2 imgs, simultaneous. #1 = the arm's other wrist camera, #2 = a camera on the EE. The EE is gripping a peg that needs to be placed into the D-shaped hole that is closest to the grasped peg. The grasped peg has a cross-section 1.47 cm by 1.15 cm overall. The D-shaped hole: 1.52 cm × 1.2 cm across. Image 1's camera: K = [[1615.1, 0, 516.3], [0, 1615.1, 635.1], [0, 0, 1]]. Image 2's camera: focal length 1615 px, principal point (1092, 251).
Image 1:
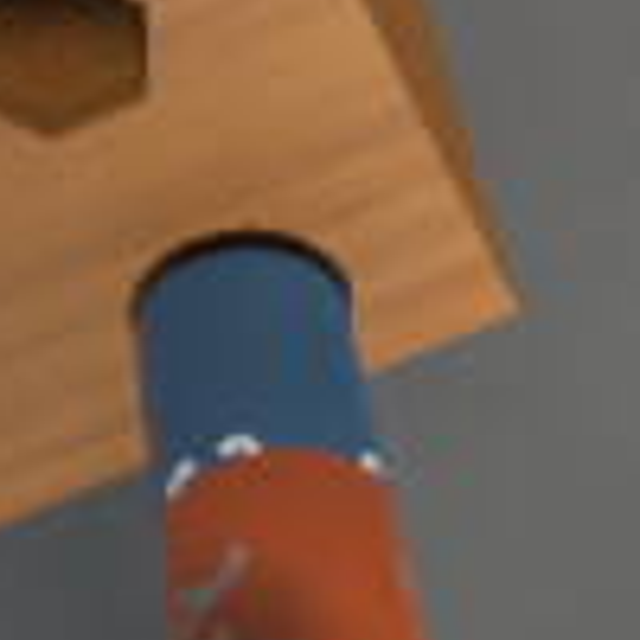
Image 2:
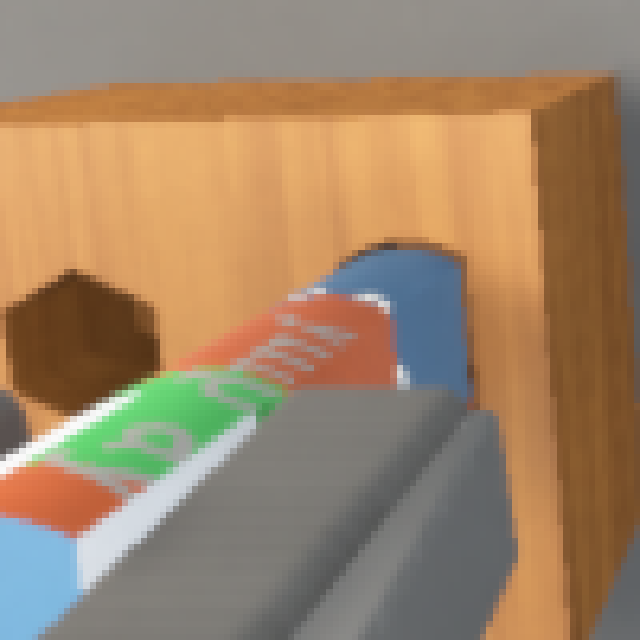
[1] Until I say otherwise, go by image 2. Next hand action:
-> It's lined up and straight, so guide it straight in.
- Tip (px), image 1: (243, 333)
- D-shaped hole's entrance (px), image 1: (242, 314)
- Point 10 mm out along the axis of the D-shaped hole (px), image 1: (261, 423)
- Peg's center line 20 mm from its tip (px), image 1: (284, 566)
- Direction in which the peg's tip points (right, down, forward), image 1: [-0.22, -0.82, 0.54]
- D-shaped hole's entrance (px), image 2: (412, 336)
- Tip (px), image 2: (408, 343)
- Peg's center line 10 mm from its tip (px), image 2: (366, 377)
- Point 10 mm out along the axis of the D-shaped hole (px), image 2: (372, 368)
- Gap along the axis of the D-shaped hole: 1.6 mm
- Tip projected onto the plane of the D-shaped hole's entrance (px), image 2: (414, 338)
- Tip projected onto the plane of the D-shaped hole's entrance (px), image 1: (240, 316)
